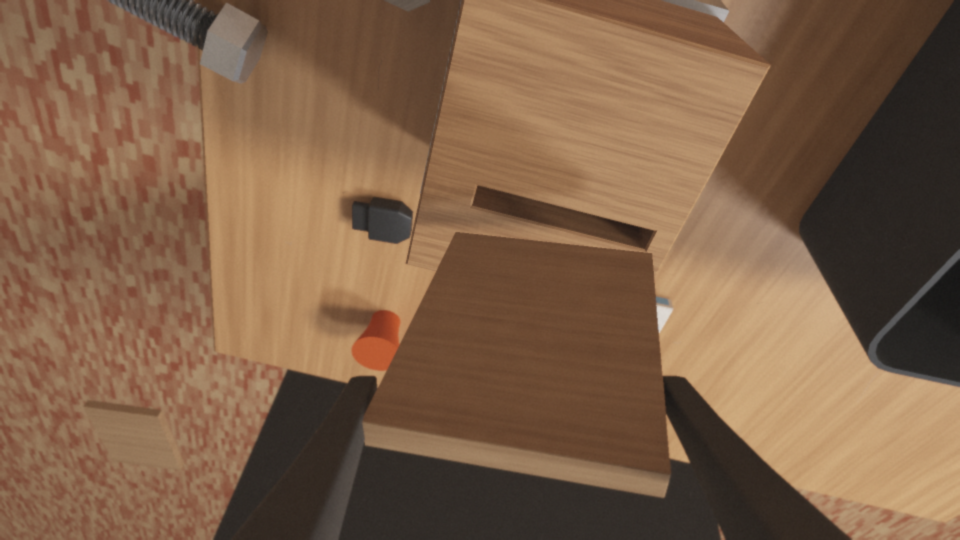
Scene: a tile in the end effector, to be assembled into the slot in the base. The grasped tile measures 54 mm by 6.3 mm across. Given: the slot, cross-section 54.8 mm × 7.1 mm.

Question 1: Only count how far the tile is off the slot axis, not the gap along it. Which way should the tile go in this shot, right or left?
It should go right.
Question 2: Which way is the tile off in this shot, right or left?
It's off to the left.
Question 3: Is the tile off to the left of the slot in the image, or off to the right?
It's off to the left.
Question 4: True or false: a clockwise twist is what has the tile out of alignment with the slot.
False
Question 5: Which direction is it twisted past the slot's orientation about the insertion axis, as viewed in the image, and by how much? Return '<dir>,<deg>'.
counterclockwise,14
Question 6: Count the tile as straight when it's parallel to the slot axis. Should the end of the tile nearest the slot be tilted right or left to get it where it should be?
left
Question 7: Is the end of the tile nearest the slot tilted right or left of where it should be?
right
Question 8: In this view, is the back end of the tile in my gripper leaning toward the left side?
Yes
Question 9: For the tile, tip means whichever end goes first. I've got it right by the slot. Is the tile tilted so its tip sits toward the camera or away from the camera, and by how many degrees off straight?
Tip away from the camera, 4°
